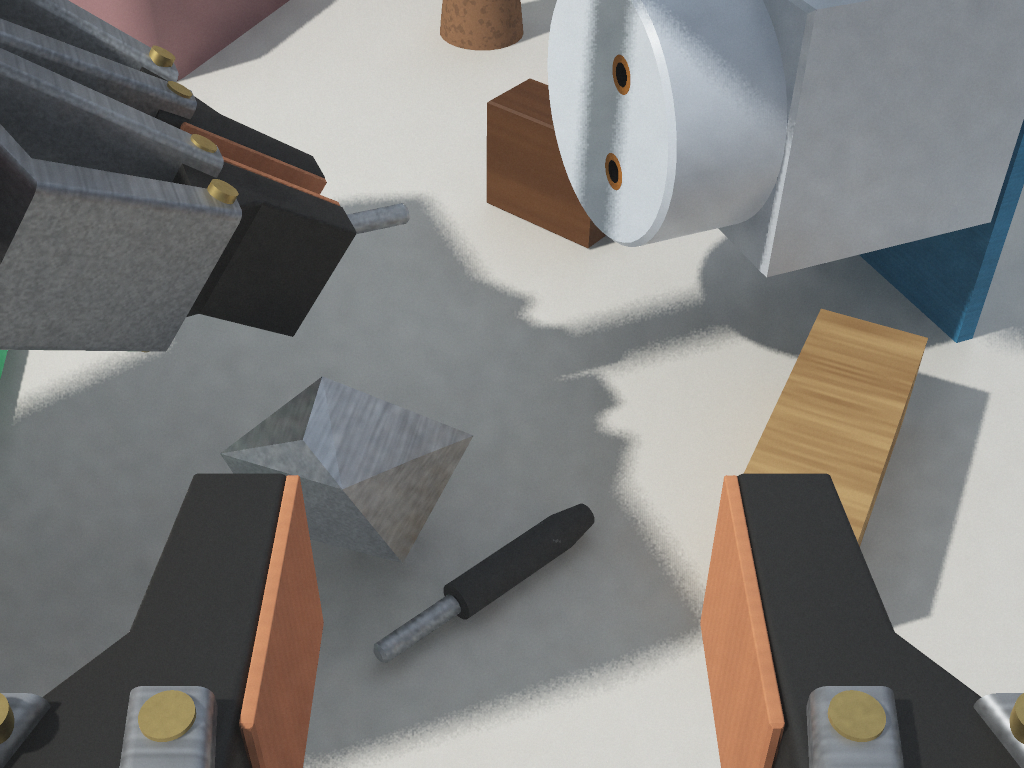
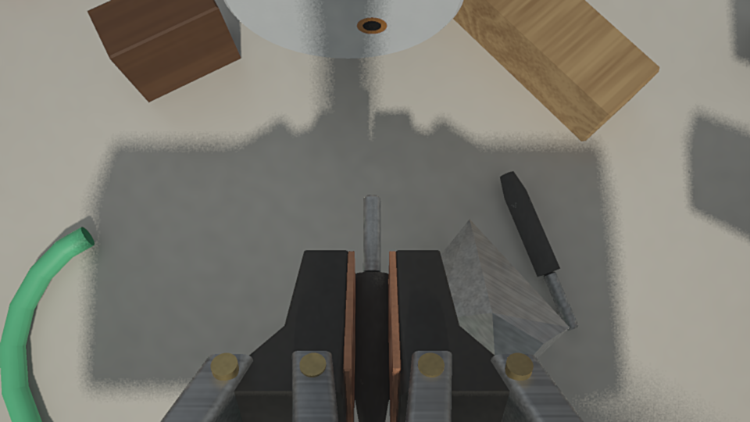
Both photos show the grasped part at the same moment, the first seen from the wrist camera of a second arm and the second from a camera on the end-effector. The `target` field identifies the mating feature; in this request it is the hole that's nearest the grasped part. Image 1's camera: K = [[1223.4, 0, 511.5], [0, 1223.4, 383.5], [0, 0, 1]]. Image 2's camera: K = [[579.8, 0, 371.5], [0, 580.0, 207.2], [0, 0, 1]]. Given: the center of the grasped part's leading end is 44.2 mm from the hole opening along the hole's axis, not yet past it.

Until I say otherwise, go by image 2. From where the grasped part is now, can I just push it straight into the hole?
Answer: Yes. It's lined up and straight, so push it straight in.
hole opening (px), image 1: [613, 171]
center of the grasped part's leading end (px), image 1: [407, 212]
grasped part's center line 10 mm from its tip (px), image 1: [357, 223]
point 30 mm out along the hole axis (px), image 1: [476, 200]
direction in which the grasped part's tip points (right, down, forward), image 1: [0.92, -0.24, 0.30]
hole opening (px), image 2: [371, 25]
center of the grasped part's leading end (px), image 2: [371, 196]
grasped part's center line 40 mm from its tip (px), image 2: [371, 376]
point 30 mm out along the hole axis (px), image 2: [371, 138]
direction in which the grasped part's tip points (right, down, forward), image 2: [0.00, -0.97, 0.24]
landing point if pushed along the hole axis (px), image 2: [371, 25]
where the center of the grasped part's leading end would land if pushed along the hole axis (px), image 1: [613, 170]
